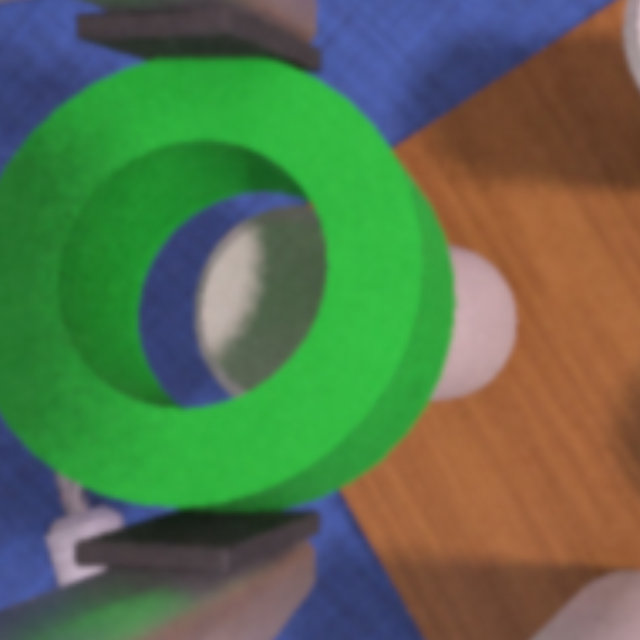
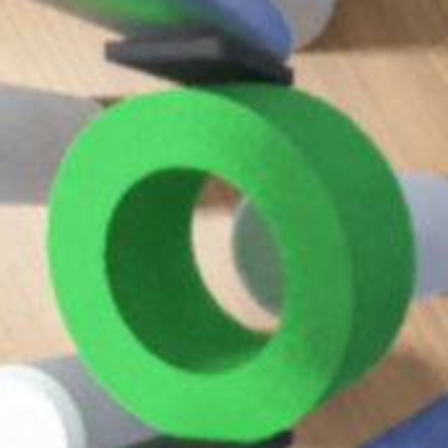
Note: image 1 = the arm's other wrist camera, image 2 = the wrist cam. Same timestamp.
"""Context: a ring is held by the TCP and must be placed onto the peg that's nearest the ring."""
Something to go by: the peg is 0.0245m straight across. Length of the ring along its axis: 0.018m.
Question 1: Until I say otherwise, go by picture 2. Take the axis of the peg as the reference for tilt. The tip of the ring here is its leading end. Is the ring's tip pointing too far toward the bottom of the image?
No
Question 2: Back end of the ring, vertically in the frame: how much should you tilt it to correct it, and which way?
9°, up
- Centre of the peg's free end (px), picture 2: (300, 243)
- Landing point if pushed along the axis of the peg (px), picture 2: (298, 243)
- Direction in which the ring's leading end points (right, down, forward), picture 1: [0.06, 0.20, 0.98]
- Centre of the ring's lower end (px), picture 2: (272, 245)
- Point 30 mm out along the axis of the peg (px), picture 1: (146, 300)
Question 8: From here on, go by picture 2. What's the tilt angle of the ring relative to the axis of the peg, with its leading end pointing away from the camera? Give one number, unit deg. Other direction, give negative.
-7
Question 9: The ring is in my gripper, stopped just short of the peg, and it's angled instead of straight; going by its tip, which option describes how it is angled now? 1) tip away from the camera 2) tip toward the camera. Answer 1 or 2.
2
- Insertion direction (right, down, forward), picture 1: [0.17, 0.04, 0.98]
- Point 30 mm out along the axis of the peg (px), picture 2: (186, 249)
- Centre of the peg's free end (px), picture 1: (286, 310)
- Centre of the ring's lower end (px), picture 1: (255, 308)
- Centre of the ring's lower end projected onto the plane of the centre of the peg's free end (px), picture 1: (287, 310)
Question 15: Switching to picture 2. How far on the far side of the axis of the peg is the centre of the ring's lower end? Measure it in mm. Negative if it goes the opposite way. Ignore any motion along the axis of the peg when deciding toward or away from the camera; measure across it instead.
0.2
